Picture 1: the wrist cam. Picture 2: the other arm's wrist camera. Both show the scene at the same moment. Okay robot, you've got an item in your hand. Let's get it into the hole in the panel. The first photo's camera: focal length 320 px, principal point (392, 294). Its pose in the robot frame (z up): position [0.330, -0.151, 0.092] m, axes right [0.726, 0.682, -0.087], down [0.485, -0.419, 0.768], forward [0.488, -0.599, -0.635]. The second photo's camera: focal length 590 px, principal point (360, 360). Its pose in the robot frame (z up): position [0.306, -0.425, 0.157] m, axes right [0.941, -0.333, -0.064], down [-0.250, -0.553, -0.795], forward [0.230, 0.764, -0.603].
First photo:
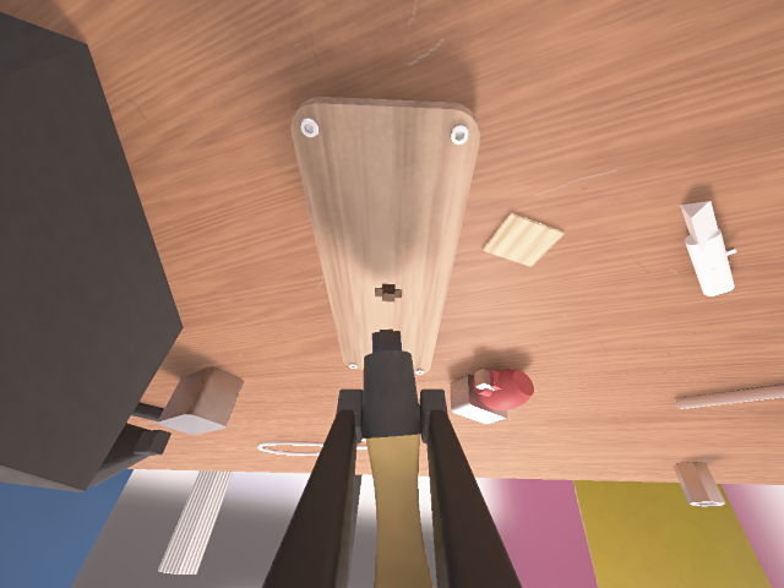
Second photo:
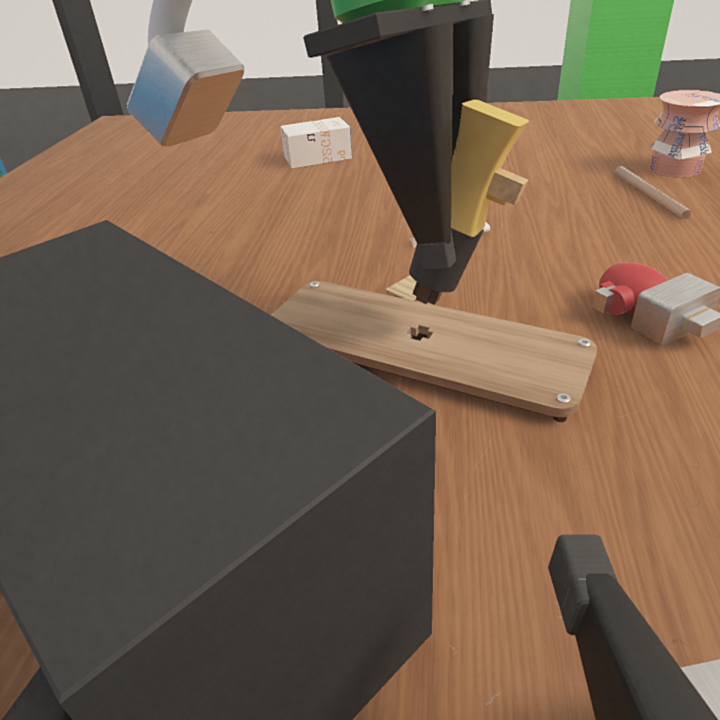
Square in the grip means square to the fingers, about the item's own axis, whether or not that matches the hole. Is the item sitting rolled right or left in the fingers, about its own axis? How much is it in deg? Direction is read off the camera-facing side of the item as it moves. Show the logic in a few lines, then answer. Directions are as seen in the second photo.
Across its tip, its midline runs from (414, 292) to (436, 303)
Square in the fingers, that would run from (414, 292) to (436, 303)
So it's rolled about 0°
Final answer: 0°
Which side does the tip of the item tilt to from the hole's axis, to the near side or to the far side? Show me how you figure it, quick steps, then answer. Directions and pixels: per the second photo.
If it were straight, the item would be seen about 59° from end-on
It's seen about 62° from end-on
Its back end leans 62 - 59 = 3° to the far side, so its tip points to the near side
Final answer: Near side
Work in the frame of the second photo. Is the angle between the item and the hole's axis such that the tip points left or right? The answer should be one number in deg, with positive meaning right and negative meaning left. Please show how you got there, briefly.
Tip at (425, 297)
50 mm back along its center line: (468, 184)
If it were straight, that would be at (425, 180)
The difference has a component of 43.4 px right
At about 2.74 px/mm, that's 43.4 / 2.74 = 15.8 mm
Its back end leans asin(15.8 / 50) = 18° that way, so its tip points left
Final answer: -18
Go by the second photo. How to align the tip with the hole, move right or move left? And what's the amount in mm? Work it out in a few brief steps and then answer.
Tip at (425, 297), hole at (419, 332)
Gap along the axis ≈ 17.8 mm
Pushed straight in, it lands at (425, 332)
Its miss has a component of 5.8 px right
Scale that way ≈ 2.3 px/mm
Offset = 5.8 / 2.3 = 2.5 mm
Final answer: 2.5 mm left
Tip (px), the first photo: (386, 333)
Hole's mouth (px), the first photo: (388, 293)
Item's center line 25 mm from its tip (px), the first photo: (390, 402)
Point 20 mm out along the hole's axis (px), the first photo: (383, 334)
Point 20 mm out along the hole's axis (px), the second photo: (419, 293)
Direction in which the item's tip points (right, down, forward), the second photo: [-0.26, 0.77, 0.58]
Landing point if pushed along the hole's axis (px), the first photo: (390, 296)
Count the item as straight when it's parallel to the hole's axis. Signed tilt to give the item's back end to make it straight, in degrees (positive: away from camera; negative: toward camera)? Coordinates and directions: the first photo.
-16°
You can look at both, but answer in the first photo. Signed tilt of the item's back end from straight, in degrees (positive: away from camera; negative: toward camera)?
+16°
